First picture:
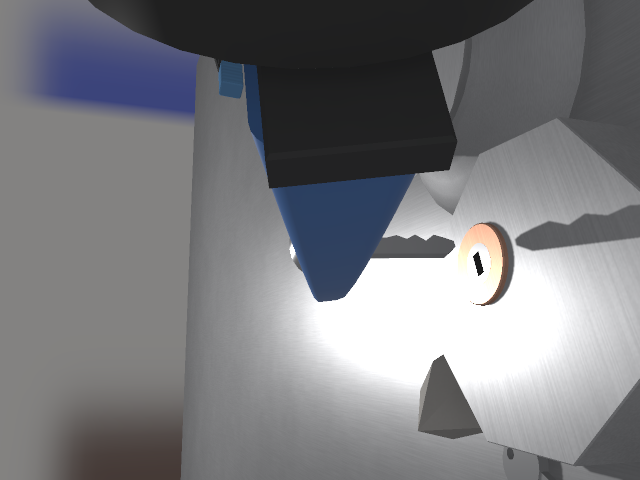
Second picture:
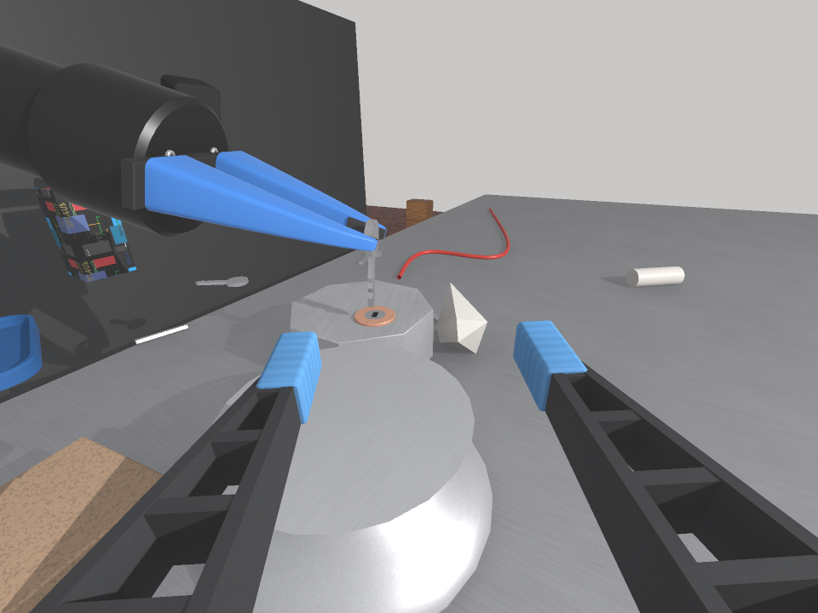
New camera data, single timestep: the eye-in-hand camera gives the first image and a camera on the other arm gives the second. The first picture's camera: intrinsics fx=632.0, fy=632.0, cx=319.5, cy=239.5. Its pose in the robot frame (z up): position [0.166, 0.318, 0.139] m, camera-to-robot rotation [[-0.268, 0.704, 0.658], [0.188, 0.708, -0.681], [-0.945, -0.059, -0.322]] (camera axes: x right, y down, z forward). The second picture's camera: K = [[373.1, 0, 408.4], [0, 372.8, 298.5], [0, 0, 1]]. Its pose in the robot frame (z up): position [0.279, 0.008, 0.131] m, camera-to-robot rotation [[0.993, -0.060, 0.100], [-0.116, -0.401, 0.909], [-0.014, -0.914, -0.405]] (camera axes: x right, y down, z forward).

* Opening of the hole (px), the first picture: (478, 263)
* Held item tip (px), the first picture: (452, 246)
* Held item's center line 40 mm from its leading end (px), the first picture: (322, 246)
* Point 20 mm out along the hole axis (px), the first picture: (417, 260)
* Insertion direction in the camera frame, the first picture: [0.94, 0.06, 0.32]
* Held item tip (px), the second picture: (371, 306)
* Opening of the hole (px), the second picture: (374, 314)
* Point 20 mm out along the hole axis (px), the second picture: (373, 282)
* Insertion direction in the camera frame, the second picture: [0.01, 0.91, 0.41]
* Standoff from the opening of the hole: 7.7 mm
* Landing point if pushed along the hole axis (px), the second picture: (371, 318)
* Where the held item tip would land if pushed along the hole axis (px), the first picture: (475, 247)
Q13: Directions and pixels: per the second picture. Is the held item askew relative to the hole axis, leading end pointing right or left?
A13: Left
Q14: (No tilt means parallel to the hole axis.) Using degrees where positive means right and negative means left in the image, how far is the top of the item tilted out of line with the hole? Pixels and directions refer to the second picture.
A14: 4°
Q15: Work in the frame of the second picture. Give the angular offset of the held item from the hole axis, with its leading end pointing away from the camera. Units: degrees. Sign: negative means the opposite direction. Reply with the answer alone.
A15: -1
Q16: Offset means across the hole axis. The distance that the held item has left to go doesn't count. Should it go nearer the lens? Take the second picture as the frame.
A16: No
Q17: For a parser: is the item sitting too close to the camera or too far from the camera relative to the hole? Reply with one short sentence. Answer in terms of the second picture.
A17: It is too close to the camera.
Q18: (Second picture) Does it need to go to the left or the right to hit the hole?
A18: right
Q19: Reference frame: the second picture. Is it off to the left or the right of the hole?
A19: left
